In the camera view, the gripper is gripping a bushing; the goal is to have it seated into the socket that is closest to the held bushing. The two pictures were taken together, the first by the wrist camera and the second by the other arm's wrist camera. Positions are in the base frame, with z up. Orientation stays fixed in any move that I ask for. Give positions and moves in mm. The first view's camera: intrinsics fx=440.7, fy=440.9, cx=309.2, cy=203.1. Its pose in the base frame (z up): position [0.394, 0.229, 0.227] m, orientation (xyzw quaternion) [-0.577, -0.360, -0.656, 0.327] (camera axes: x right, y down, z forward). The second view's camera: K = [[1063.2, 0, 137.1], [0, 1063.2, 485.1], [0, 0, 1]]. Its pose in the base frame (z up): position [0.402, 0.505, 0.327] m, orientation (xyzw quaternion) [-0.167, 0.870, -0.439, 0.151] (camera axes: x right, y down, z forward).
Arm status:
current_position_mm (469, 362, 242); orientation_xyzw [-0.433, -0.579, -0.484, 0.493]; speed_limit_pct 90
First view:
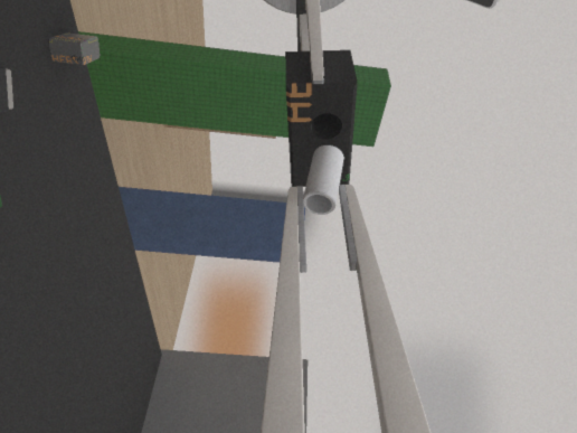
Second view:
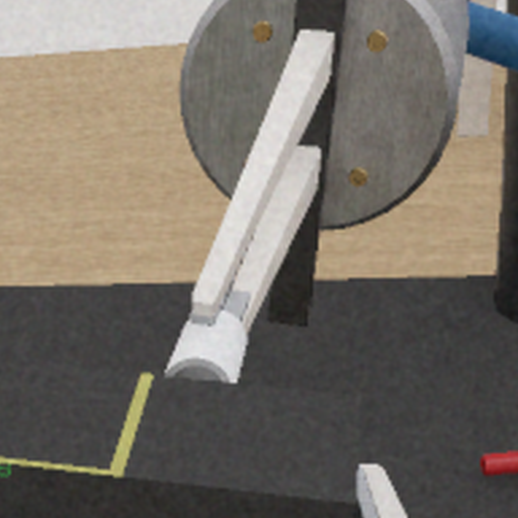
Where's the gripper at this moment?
(469, 362, 242)
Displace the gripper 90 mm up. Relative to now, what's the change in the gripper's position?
(0, 0, 90)
